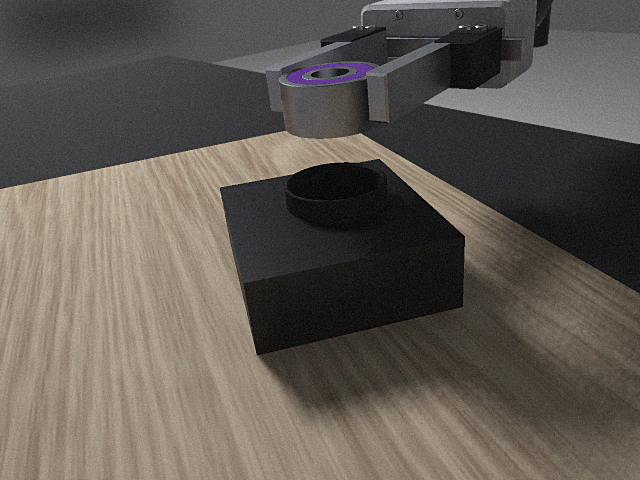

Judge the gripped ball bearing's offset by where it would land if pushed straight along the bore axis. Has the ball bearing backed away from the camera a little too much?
No

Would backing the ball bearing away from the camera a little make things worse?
No

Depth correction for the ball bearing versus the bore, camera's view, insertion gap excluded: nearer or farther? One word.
farther

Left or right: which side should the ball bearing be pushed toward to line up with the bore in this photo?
left

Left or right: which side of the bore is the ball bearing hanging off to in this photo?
right
